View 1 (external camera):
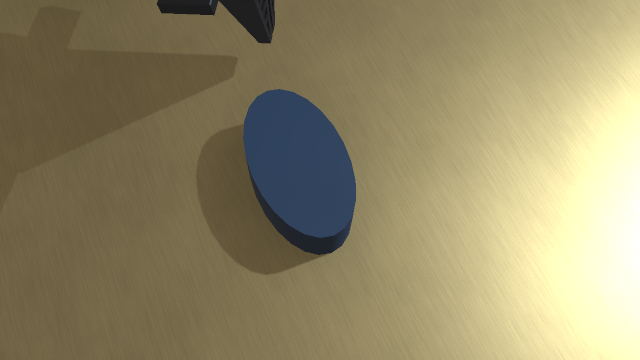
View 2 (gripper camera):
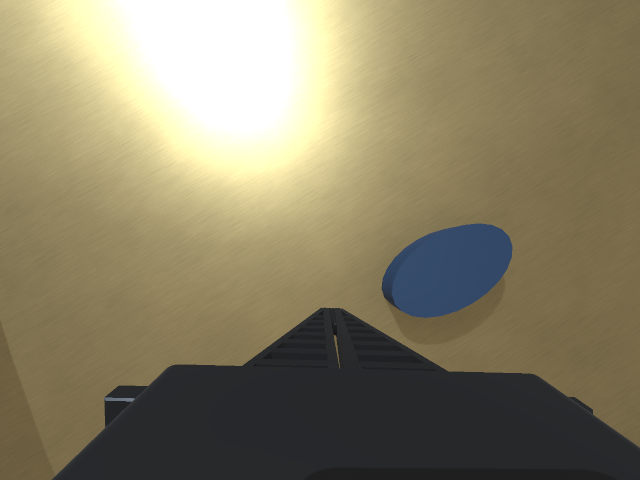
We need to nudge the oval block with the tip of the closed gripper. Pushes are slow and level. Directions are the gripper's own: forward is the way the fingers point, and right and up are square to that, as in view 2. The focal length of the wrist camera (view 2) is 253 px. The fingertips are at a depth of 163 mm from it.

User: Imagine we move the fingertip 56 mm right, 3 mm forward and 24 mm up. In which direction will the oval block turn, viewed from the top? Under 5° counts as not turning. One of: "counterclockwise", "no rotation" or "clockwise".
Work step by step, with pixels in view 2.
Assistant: The push goes from (331, 313) to (417, 277).
In view 2, it goes mostly right.
The center of mass is at (442, 268). Projected to the push's height, it's at (448, 269).
The push's line passes through the center of mass.
Pushing right, through the center of mass, slides it with almost no turn.
Answer: no rotation

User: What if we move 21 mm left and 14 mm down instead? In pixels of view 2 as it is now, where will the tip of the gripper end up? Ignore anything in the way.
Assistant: (297, 332)

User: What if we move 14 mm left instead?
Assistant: (309, 312)

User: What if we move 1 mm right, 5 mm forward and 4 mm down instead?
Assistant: (332, 316)

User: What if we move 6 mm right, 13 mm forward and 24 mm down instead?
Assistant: (337, 339)
